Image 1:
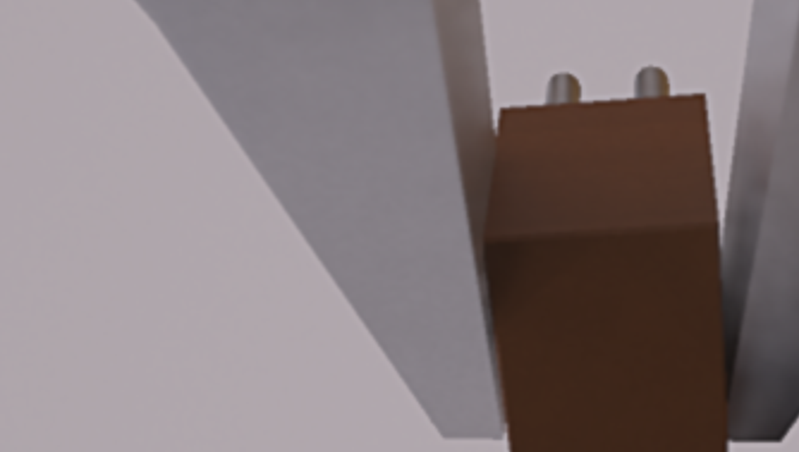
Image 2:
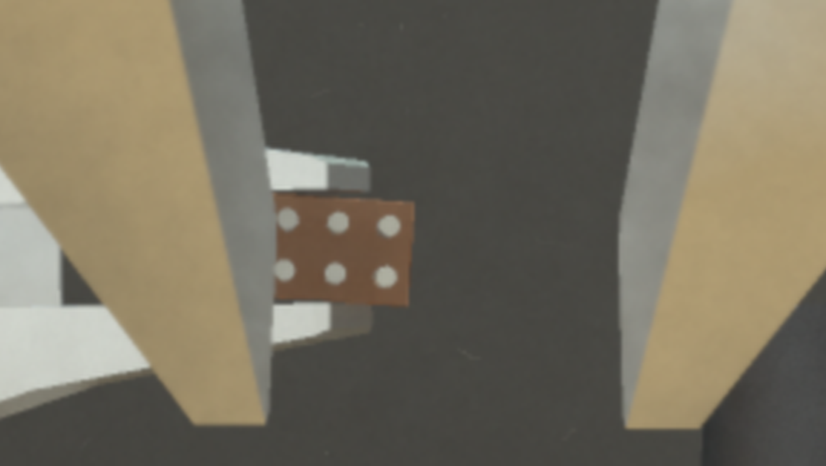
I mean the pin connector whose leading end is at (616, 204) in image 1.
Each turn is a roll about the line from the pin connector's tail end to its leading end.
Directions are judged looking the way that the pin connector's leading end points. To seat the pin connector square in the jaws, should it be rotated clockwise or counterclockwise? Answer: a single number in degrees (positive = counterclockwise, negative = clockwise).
-5
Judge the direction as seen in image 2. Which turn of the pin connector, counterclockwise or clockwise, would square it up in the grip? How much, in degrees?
5 degrees counterclockwise
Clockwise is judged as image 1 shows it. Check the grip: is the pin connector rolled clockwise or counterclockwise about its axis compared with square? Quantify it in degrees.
5 degrees counterclockwise
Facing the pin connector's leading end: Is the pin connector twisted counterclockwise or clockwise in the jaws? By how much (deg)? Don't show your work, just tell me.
5 degrees clockwise
